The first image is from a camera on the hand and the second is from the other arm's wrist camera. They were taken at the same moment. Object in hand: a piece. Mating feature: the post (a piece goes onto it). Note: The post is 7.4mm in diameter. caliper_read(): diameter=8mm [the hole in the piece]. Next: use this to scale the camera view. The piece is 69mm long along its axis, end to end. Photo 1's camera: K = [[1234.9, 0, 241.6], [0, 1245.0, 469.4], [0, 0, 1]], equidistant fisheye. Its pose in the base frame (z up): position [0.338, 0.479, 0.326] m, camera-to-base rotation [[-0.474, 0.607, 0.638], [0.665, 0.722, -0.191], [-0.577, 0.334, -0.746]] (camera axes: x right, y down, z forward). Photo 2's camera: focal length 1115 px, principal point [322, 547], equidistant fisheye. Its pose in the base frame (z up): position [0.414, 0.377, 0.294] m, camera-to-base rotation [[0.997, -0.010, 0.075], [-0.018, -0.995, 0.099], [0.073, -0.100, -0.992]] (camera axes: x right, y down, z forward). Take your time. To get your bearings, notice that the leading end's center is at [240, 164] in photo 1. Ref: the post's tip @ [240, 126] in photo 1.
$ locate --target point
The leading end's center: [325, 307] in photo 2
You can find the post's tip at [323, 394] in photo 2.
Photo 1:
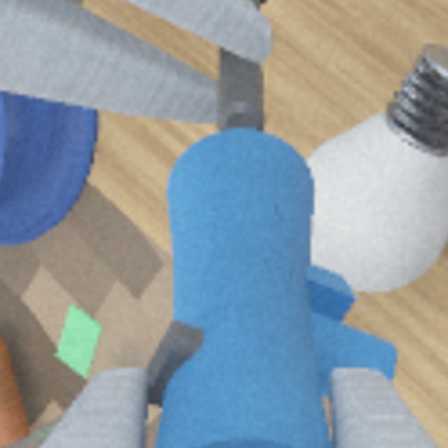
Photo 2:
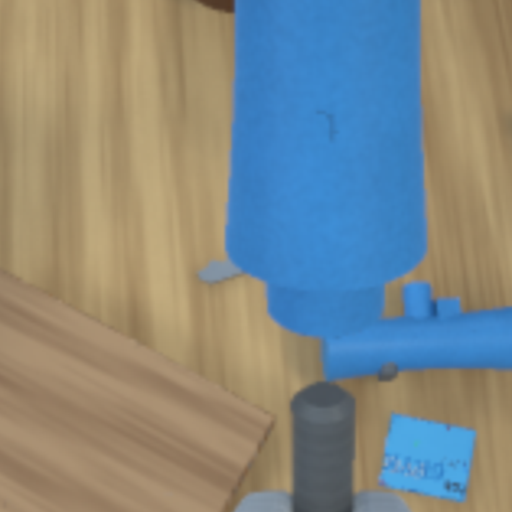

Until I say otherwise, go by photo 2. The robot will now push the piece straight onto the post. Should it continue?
Yes. It's lined up and straight, so guide it straight on.
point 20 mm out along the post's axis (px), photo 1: [241, 194]
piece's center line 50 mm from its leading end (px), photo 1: [242, 391]
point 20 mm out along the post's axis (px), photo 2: [324, 236]
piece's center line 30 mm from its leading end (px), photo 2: [327, 36]
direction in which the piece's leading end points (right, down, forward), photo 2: [-0.01, 0.72, 0.70]
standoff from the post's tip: 11.5 mm
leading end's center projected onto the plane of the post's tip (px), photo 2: [324, 394]
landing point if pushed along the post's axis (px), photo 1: [240, 127]
